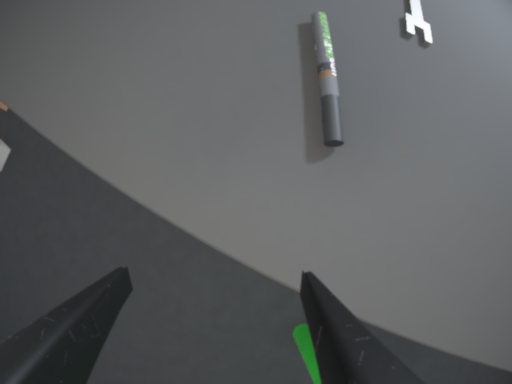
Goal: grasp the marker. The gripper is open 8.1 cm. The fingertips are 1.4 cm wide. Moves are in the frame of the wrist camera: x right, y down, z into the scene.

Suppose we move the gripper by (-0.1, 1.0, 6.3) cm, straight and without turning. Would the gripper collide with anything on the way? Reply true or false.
false
